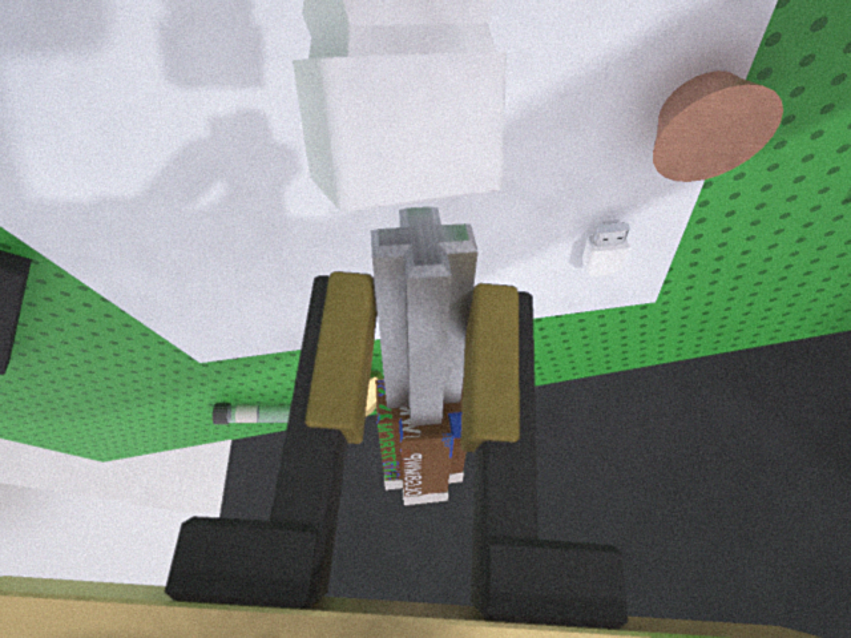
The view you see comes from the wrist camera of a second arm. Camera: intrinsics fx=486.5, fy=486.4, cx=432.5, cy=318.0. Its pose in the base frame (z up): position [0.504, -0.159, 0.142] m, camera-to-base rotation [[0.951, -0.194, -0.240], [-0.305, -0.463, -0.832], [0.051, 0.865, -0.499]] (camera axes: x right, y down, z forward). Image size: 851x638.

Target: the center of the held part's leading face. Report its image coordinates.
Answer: (399, 183)

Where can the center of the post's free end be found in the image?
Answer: (423, 234)

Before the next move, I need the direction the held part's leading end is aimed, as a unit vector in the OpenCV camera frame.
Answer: [0.03, 0.88, 0.47]

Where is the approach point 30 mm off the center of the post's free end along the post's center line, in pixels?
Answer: (424, 19)

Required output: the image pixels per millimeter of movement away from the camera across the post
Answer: 4.2

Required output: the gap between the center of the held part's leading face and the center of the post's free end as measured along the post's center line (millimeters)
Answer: 10 mm

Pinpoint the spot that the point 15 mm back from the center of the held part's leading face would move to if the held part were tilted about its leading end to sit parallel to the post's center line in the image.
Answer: (395, 72)

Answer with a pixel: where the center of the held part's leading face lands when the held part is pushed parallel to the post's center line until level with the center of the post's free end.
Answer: (401, 236)

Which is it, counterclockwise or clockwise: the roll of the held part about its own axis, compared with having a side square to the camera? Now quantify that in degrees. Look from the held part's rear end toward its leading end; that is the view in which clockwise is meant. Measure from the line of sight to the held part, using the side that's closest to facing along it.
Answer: Counterclockwise, 17.7 deg

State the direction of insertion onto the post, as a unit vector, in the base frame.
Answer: [-0.33, -0.93, 0.18]

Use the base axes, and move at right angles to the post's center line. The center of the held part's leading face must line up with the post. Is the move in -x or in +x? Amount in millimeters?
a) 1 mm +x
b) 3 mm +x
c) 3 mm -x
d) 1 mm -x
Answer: b

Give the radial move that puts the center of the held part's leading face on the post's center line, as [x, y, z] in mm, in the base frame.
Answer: [3.2, -1.2, -0.4]

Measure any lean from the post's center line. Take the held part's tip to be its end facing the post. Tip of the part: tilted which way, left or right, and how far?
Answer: 2.2° to the right

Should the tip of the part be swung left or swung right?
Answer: It should be swung left.

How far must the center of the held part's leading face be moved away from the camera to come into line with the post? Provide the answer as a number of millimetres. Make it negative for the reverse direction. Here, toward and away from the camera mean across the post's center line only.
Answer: 0

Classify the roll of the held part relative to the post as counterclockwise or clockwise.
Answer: Counterclockwise

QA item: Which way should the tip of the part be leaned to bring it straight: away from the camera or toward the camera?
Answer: The tip should be leaned 21.7° away from the camera.

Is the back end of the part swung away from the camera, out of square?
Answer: Yes
